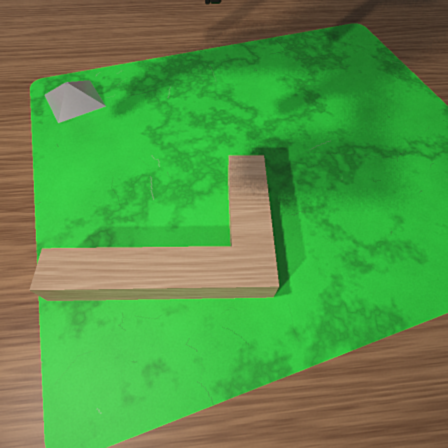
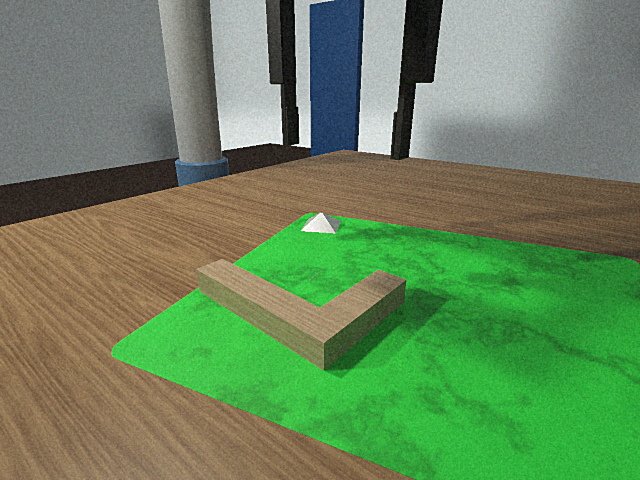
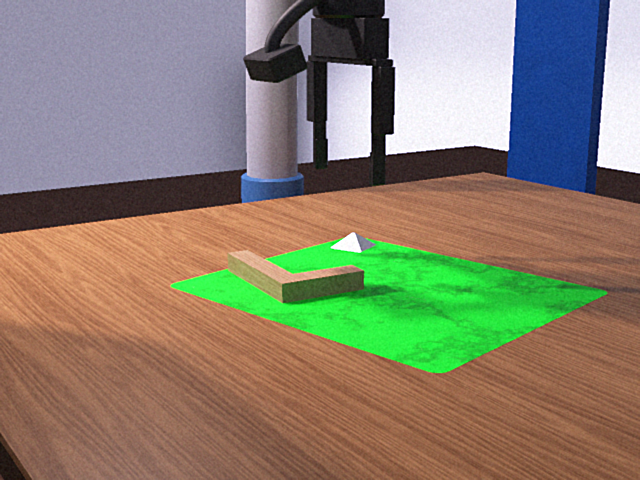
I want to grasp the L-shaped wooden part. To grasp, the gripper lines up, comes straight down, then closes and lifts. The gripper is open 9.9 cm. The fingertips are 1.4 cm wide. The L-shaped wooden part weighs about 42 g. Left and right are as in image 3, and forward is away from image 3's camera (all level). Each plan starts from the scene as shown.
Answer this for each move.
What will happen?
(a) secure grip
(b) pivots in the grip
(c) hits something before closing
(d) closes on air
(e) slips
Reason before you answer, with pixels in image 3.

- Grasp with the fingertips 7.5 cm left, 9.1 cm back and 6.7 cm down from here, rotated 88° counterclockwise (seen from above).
Open fingertips: (216, 273) and (315, 259)
Their height above the table: 2.3 cm
Way in: clear.
Between the pads: nothing. They close 0.5 cm short of it.
Answer: d

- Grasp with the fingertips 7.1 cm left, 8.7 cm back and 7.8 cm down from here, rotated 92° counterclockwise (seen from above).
Open fingertips: (222, 285) and (317, 268)
Their height above the table: 1.2 cm
Way in: clear.
The fingers overlap it by 0.6 cm from their tips.
Width at the pads: 2.1 cm
Once gripped, the pads press on it head-on.
Weight: about 42 g
Center of mass: (285, 277), 1.4 cm horizontally from the middle of where it's gripped
The pads can hold that.
Answer: a
